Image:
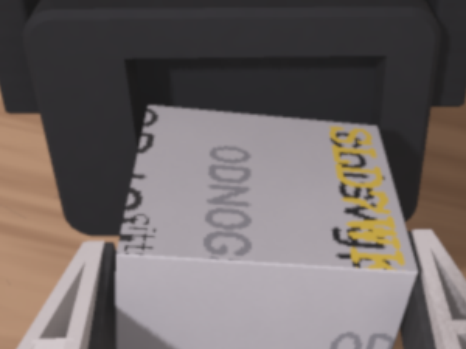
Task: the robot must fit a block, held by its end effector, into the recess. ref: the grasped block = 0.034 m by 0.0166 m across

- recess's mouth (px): [258, 119]
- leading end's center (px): [259, 160]
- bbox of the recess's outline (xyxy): [124, 55, 386, 177]
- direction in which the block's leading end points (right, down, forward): [-0.08, -0.57, 0.82]
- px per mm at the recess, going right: 6.2
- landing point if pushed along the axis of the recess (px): [258, 134]
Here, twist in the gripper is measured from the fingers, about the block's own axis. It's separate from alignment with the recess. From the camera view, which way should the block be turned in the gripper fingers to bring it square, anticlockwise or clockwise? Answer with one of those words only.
anticlockwise
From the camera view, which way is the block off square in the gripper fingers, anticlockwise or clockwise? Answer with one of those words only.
clockwise
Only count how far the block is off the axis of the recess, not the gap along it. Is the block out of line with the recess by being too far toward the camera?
No
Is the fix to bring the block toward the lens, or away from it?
Toward the lens, 3 mm.
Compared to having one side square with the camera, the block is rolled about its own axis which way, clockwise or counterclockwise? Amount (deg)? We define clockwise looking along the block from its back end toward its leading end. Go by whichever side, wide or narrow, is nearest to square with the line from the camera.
clockwise, 8°
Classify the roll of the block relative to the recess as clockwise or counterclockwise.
clockwise
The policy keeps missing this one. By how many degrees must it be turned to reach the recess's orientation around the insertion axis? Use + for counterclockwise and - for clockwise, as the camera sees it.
8°
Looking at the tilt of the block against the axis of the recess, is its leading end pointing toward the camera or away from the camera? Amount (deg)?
0°
